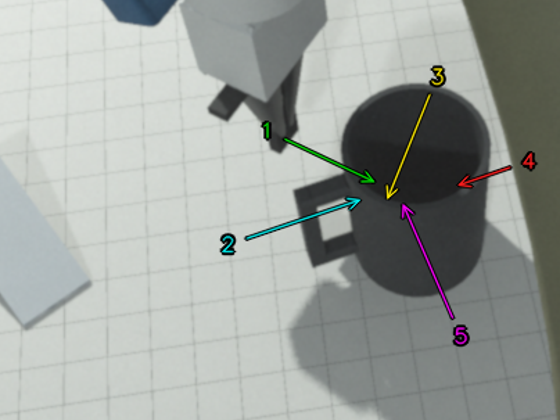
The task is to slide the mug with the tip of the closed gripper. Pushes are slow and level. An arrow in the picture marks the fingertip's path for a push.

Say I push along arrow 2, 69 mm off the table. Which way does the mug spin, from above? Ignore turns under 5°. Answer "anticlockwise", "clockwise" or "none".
none

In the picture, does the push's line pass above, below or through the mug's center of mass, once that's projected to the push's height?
Through it

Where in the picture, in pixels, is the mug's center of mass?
[406, 203]

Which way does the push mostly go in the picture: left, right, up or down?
right
